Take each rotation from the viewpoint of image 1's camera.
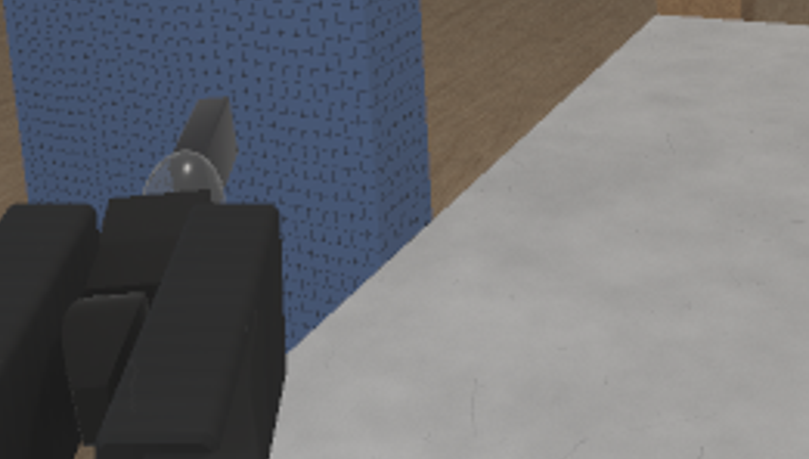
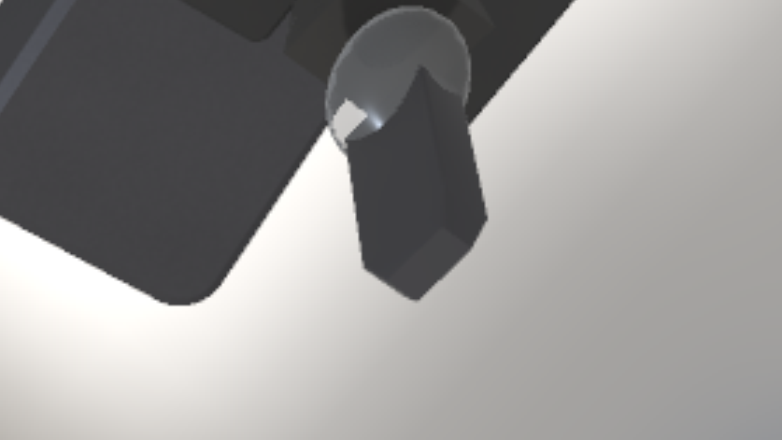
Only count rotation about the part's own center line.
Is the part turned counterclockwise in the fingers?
yes
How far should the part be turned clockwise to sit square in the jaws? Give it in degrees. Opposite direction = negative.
+6
